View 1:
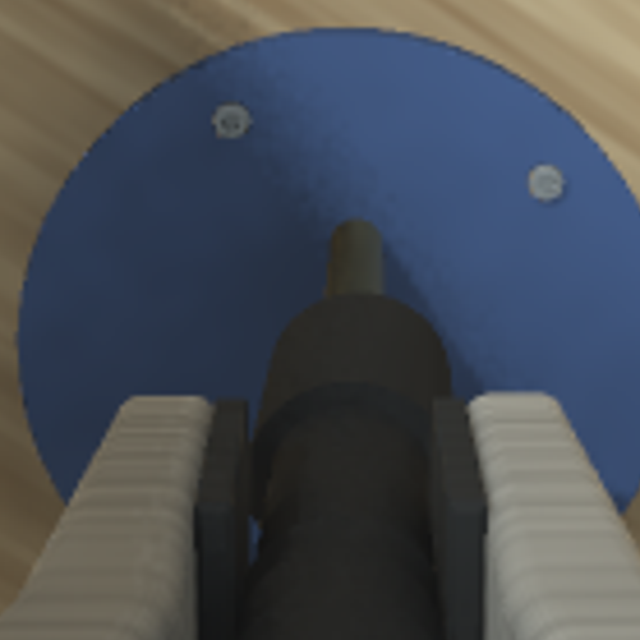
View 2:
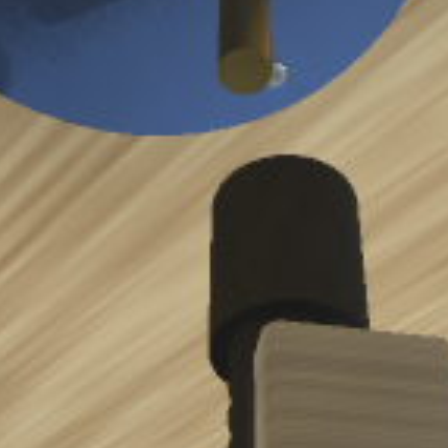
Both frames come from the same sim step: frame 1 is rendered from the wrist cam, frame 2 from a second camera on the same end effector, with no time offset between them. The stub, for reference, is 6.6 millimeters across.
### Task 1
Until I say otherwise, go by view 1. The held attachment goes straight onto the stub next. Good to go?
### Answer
Not yet. Shift the held attachment 0.7 mm to the left and 4.6 mm further from the camera. Then push it straight on.
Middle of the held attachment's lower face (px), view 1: [359, 377]
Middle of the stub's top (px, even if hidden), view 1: [353, 338]
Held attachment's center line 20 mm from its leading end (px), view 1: [351, 484]
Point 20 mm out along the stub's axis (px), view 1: [351, 421]
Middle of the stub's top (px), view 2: [244, 72]
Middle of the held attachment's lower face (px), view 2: [284, 210]
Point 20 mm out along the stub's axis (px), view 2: [244, 192]
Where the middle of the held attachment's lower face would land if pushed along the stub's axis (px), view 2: [281, 83]
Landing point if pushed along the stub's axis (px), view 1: [361, 295]

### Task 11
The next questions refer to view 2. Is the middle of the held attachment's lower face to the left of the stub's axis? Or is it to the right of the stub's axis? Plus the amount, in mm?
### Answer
4.4 mm right

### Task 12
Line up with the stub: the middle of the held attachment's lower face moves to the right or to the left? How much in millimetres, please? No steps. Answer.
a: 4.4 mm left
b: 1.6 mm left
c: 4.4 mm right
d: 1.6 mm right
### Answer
a
